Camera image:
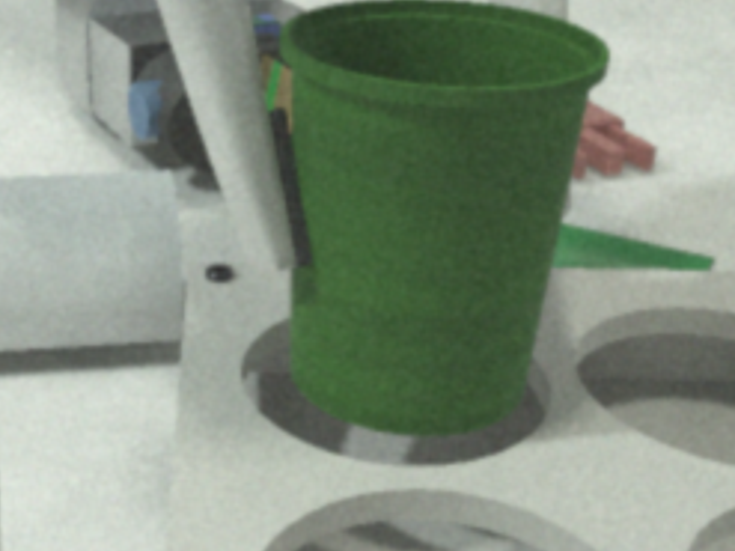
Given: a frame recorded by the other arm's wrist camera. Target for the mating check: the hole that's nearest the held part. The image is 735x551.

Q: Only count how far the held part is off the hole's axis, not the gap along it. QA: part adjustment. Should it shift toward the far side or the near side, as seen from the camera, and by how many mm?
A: Far side, 2.5 mm

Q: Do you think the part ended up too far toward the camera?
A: Yes

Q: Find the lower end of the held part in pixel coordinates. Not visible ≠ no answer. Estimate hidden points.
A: (406, 370)

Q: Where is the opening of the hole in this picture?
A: (394, 375)

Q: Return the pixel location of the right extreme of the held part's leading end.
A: (524, 382)

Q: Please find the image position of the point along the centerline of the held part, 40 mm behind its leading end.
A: (435, 102)

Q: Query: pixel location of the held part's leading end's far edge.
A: (411, 315)

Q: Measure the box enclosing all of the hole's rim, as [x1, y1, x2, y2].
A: [242, 302, 550, 466]

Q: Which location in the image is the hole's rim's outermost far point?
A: (402, 303)

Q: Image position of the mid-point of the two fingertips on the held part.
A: (416, 245)

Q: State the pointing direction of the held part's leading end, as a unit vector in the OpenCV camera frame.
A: [-0.02, 0.87, 0.50]

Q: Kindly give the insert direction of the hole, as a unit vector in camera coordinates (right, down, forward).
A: [-0.02, 0.87, 0.50]

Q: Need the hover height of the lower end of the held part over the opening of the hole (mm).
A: 2.6 mm

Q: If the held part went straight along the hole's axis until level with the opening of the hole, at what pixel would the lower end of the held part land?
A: (404, 385)
